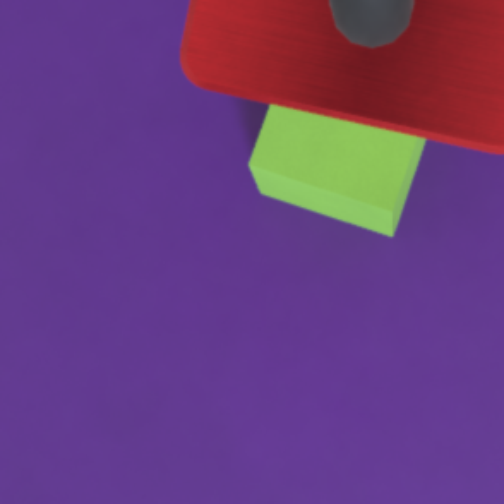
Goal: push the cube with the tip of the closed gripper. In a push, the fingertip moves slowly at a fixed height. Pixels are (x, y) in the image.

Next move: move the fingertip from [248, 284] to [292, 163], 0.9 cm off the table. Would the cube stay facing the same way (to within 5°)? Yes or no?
No
